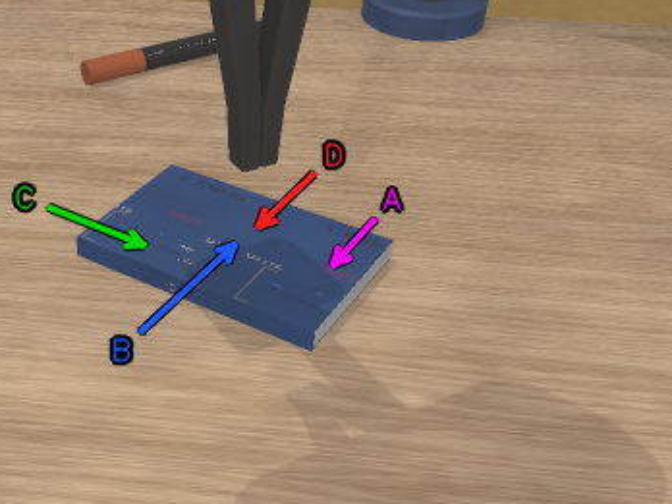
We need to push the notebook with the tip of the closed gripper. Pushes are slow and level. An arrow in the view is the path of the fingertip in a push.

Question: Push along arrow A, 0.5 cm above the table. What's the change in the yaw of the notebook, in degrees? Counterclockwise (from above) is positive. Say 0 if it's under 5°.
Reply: -19
